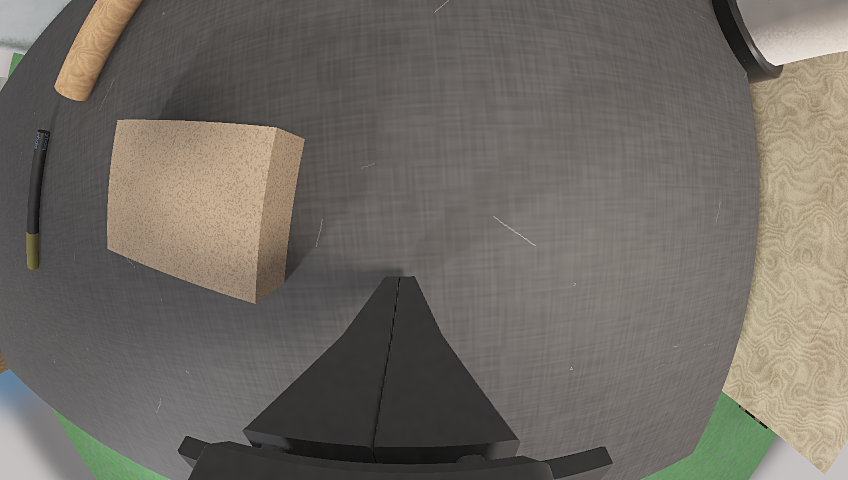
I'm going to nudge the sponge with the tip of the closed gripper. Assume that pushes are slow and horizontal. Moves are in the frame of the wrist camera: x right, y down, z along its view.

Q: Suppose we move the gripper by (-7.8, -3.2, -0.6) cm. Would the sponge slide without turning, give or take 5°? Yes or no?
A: Yes
